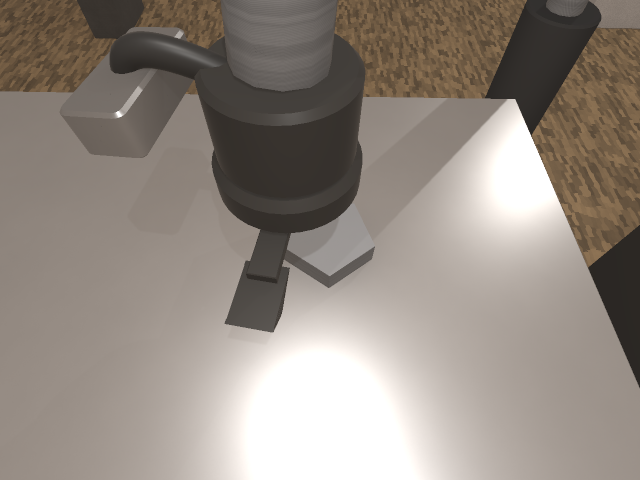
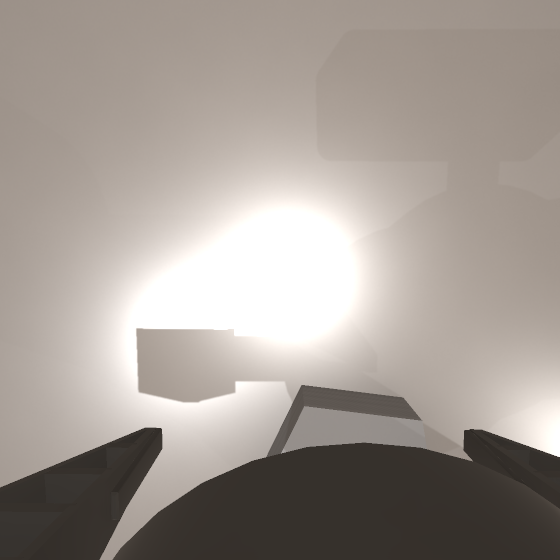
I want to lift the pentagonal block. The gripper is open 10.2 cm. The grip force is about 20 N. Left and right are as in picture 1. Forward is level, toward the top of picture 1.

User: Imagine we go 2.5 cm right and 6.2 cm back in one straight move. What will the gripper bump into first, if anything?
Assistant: Nothing
